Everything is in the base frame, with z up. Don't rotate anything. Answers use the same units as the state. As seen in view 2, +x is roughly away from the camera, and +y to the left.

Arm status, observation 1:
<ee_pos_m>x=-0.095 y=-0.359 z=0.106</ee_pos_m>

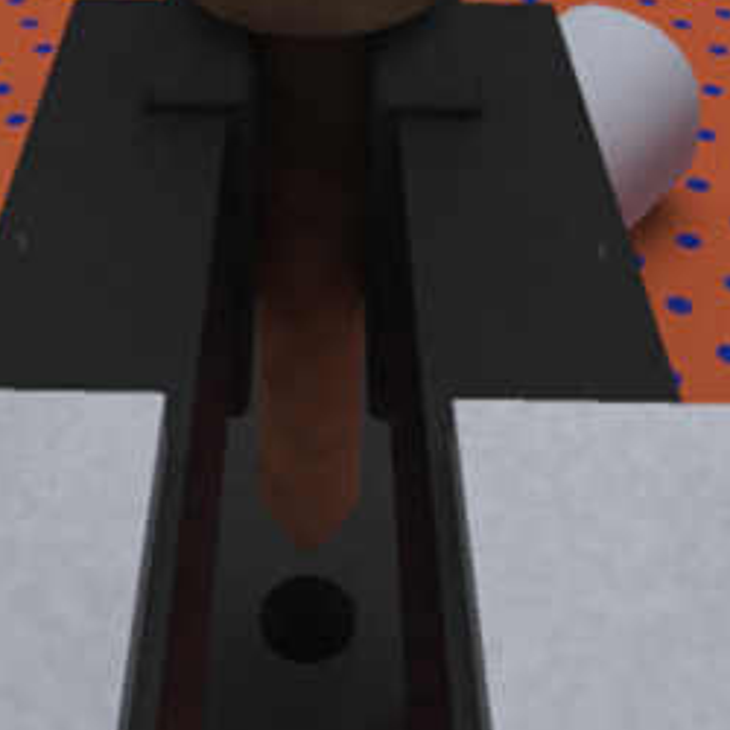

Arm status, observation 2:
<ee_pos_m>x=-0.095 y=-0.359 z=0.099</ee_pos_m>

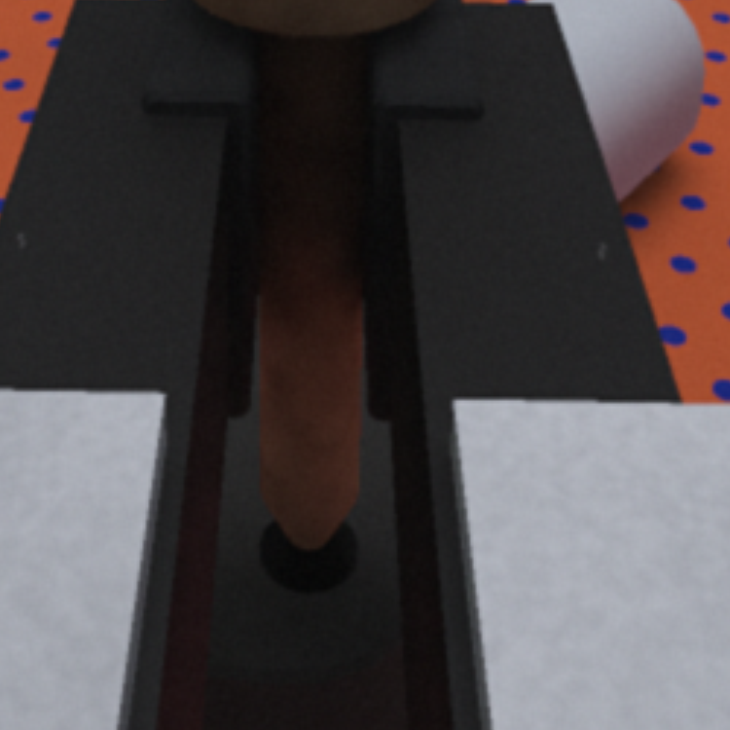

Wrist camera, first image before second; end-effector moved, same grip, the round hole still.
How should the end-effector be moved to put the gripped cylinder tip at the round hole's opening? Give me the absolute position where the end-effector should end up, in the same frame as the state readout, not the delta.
x=-0.095 y=-0.359 z=0.097

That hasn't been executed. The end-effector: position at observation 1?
x=-0.095 y=-0.359 z=0.106

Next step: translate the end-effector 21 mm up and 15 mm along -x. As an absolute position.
x=-0.110 y=-0.359 z=0.120
